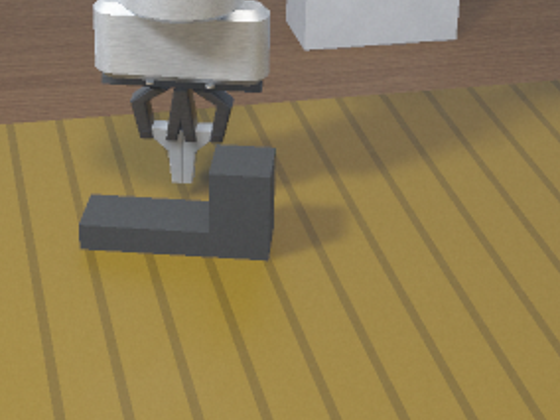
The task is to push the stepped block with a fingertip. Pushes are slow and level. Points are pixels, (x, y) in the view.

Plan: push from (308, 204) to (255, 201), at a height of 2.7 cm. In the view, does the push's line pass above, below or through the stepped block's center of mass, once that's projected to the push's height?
Through it

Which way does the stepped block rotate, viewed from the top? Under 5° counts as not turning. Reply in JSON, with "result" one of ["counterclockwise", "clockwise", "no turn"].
{"result": "no turn"}
